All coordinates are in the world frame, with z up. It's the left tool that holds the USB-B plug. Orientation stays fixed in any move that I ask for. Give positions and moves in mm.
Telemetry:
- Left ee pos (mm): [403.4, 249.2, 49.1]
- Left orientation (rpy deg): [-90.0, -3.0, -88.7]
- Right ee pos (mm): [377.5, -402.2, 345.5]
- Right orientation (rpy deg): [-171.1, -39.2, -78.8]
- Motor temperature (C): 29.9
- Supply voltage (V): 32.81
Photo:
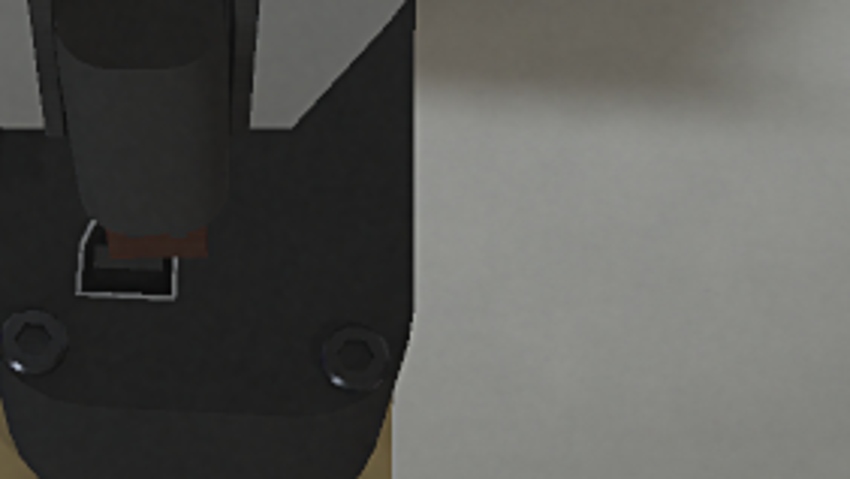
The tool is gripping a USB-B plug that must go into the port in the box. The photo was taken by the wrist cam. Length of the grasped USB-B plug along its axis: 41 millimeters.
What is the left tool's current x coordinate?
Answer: 403.4 mm

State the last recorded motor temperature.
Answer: 29.9 C

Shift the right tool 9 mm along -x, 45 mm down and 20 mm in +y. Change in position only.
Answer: [-9.0, 20.0, -45.0]
